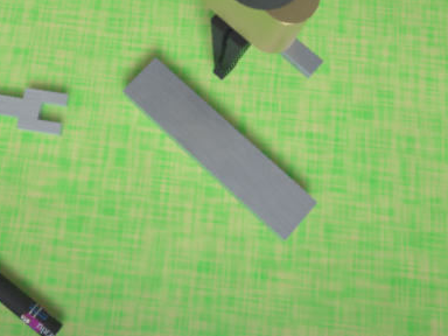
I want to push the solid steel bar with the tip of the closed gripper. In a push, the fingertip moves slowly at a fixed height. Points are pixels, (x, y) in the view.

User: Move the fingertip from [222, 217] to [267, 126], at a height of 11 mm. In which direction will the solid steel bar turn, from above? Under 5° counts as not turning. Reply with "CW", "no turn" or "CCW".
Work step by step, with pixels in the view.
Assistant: In the view, it goes mostly up.
The center of mass is at [216, 146].
The push's line passes right of the center of mass.
Pushing up, right of the center of mass, turns it counterclockwise.
Answer: CCW
